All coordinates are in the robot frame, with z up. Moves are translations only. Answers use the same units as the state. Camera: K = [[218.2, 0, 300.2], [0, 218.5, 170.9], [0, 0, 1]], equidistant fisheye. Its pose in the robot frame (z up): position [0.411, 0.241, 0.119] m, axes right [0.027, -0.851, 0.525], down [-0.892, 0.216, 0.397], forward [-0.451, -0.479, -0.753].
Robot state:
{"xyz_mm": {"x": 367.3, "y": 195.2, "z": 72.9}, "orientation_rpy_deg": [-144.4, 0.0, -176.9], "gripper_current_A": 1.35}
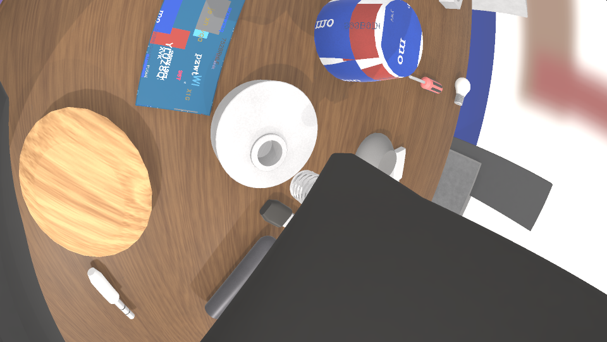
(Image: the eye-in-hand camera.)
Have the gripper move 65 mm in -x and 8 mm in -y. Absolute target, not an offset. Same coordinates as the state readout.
{"x": 302.3, "y": 187.2, "z": 72.9}

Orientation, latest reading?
[-144.4, 0.0, -176.9]

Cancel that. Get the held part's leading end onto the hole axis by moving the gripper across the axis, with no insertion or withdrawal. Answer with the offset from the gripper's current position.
{"x": 2.5, "y": 0.3, "z": 0.0}
